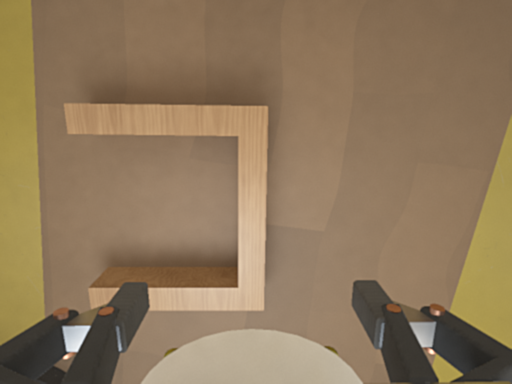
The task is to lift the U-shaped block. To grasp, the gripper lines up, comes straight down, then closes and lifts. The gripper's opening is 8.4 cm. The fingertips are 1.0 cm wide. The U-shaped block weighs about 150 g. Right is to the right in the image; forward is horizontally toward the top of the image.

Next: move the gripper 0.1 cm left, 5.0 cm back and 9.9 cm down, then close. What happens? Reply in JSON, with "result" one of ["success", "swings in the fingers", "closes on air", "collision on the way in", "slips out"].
{"result": "collision on the way in"}

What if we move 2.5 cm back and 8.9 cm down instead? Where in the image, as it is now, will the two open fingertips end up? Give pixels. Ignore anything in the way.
[192, 255] and [308, 254]

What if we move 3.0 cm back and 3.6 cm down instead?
[175, 306] and [326, 304]
